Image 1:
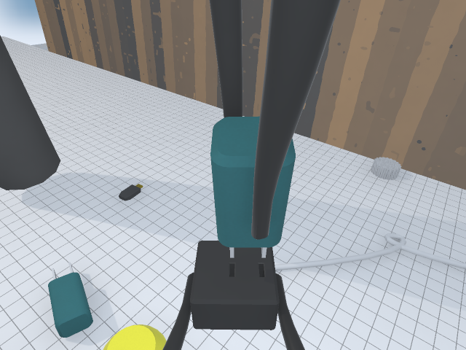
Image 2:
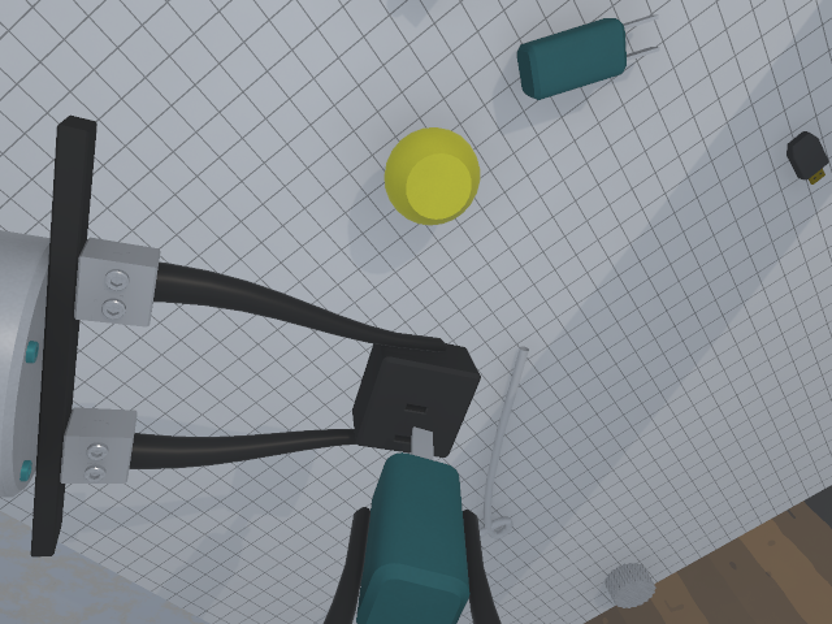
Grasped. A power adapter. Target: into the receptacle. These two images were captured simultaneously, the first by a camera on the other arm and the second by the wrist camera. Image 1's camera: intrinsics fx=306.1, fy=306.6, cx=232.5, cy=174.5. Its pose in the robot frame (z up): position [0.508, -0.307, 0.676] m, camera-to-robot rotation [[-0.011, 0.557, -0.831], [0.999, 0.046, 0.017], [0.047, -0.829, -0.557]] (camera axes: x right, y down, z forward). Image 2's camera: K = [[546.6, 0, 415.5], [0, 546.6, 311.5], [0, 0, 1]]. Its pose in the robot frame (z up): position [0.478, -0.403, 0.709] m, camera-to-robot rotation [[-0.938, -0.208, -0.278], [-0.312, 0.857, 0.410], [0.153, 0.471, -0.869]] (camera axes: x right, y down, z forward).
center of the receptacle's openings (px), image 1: x=246, y=269
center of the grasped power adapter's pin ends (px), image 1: x=247, y=251
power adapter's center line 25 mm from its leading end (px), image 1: x=249, y=213
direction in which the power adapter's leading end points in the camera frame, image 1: [0.01, 0.71, 0.71]
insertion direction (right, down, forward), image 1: [0.00, 0.83, 0.55]
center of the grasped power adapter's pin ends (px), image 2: x=416, y=446
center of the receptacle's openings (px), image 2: x=410, y=424
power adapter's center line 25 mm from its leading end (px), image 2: x=414, y=502
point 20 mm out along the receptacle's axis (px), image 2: x=421, y=465
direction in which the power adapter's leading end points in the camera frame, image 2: [0.02, -0.37, 0.93]
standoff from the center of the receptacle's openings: 11.4 mm
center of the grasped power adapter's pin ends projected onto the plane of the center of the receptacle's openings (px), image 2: x=410, y=424
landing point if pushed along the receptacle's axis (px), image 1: x=246, y=269

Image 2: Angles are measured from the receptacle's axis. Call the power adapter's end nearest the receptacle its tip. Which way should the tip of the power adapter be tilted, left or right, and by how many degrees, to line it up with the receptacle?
Left, 10 degrees

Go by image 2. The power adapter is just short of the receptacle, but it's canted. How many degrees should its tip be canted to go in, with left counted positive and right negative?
+10°

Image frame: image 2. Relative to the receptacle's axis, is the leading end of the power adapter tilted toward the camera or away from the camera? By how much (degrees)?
6° away

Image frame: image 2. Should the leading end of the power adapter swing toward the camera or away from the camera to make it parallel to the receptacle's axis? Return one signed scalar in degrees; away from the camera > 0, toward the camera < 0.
-6

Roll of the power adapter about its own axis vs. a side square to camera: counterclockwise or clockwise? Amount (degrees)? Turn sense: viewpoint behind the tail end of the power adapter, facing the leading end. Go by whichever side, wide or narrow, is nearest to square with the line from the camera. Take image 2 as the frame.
16° clockwise

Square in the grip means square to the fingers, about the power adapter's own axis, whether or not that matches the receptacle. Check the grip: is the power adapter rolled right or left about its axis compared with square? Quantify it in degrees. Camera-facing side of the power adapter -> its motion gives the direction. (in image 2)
17° right
